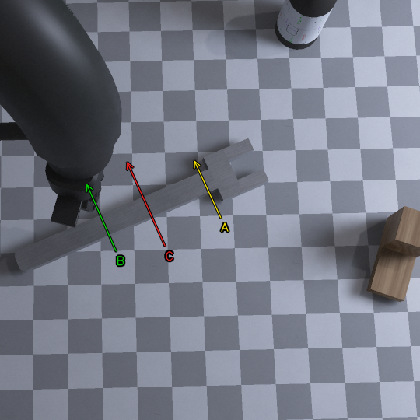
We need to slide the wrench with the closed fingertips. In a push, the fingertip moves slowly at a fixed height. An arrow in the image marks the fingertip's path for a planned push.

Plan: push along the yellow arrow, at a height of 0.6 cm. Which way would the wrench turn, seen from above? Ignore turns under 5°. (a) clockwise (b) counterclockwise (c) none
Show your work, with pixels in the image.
The push goes from (220, 217) to (194, 161).
In the image, it goes mostly up.
The center of mass is at (150, 206).
The push's line passes right of the center of mass.
Pushing up, right of the center of mass, turns it counterclockwise.
Answer: b
